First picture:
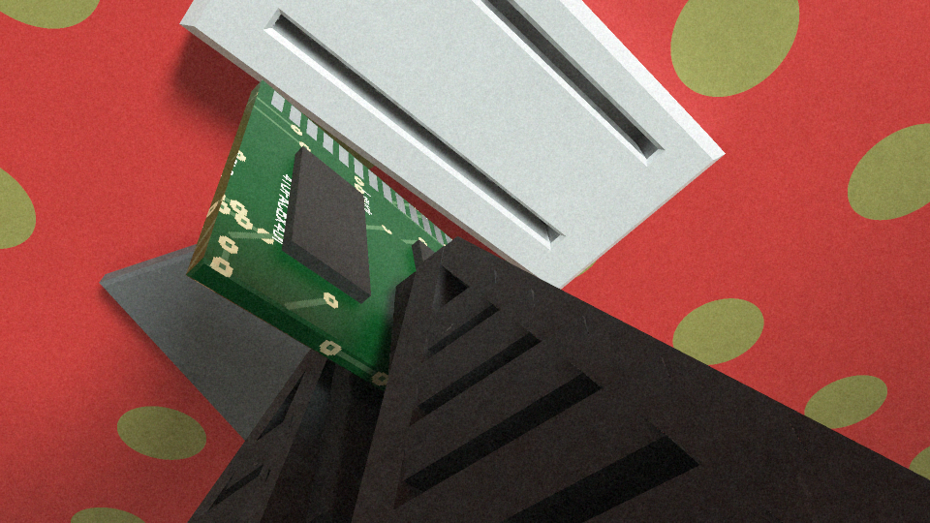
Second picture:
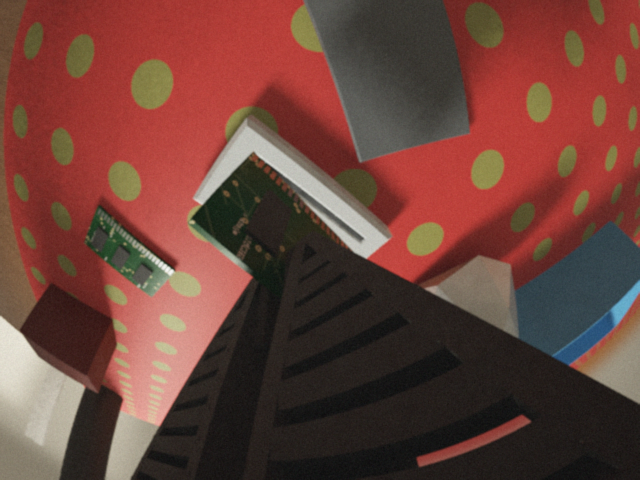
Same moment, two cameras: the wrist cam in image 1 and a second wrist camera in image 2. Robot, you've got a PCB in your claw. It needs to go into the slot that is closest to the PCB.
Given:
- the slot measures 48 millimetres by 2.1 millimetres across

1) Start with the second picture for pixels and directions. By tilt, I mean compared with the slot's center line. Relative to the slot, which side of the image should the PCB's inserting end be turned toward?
Left
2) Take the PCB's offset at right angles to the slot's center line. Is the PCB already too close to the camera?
Yes
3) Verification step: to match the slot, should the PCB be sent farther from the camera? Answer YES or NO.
YES
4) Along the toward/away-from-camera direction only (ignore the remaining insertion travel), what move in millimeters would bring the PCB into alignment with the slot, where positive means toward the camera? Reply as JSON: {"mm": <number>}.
{"mm": -3.2}
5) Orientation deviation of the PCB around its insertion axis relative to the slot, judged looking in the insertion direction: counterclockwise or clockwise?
clockwise
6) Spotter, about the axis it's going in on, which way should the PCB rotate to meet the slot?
Counterclockwise
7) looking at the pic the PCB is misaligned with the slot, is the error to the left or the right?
to the right
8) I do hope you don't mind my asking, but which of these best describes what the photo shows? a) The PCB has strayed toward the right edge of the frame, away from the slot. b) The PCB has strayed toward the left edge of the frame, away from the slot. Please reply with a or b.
a
